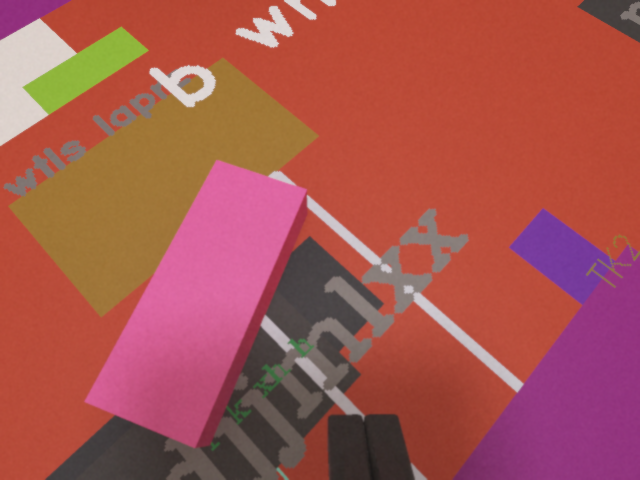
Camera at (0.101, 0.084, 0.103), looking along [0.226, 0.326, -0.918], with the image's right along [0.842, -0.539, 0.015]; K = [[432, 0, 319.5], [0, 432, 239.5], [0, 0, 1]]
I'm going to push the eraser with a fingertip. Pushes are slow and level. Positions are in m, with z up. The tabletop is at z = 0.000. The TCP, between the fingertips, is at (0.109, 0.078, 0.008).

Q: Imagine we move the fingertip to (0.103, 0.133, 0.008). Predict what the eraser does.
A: It slides, and turns counterclockwise by about 20° (seen from above).
